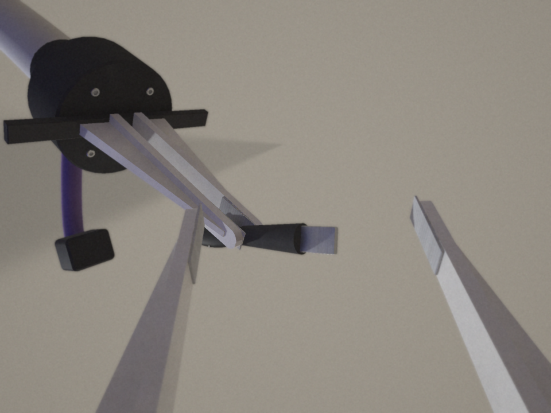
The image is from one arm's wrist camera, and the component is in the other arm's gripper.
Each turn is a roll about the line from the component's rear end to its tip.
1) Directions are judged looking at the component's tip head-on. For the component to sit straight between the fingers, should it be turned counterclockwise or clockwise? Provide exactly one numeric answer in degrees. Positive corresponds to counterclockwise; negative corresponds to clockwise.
+17
